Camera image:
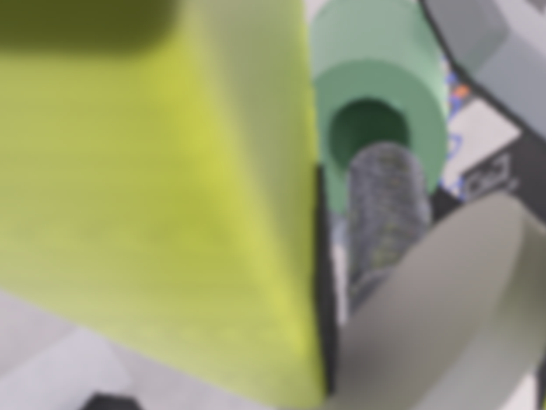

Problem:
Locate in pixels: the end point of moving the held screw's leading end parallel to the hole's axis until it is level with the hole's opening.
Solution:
[386, 164]
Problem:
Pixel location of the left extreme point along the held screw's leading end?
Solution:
[347, 180]
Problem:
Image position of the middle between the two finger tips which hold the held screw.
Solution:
[436, 357]
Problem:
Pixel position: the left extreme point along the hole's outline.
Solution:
[326, 140]
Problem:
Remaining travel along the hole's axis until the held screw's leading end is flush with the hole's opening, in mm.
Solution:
4 mm
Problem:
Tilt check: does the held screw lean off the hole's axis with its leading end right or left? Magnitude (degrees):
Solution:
left, 1 degree
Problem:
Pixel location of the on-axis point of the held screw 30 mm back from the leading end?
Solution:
[393, 336]
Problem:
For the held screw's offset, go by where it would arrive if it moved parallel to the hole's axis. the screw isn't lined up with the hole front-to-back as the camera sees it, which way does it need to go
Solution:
forward, toward the camera
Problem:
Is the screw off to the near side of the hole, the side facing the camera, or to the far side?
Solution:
far
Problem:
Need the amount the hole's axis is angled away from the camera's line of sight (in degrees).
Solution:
22 degrees
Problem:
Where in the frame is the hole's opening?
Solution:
[369, 143]
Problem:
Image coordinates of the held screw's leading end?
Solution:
[386, 182]
